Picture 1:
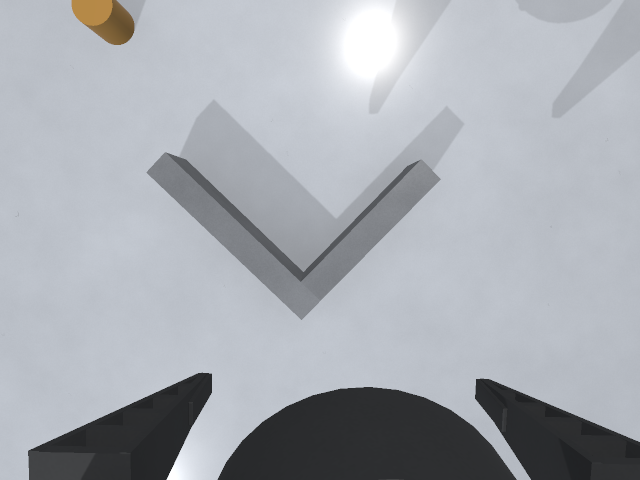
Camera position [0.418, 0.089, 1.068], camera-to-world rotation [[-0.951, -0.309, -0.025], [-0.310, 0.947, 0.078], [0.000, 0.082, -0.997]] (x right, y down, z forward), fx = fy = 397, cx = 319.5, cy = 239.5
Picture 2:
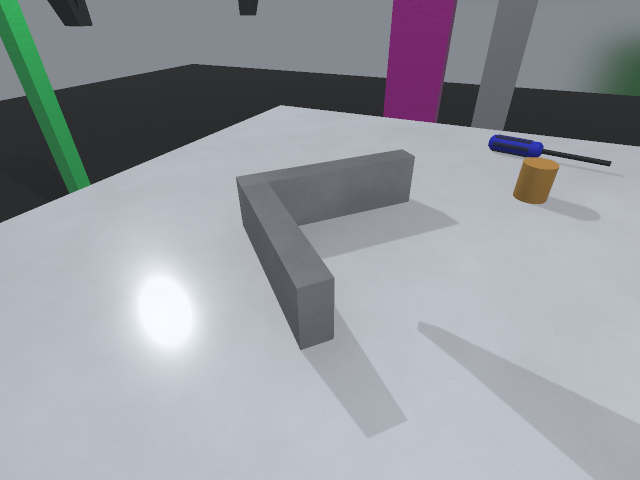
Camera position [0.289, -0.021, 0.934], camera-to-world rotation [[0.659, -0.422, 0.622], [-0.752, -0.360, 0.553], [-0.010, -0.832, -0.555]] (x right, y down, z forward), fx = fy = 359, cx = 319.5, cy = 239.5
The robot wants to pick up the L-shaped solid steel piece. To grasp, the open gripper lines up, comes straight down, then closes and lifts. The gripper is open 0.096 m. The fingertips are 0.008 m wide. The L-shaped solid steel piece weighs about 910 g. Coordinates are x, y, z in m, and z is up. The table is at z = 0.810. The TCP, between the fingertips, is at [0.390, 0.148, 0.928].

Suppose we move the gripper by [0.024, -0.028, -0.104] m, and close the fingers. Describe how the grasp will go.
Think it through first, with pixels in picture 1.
Open fingertips: [234, 255] and [389, 258]
Their height above the table: 0.014 m
Way in: clear.
The fingers overlap it by 0.021 m from their tips.
They meet a corner or a slope.
That's too steep for friction to hold.
Answer: It slips out as the fingers close.

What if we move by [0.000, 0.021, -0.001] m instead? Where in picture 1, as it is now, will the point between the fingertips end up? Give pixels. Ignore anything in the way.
[325, 435]

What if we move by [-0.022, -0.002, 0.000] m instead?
[402, 398]
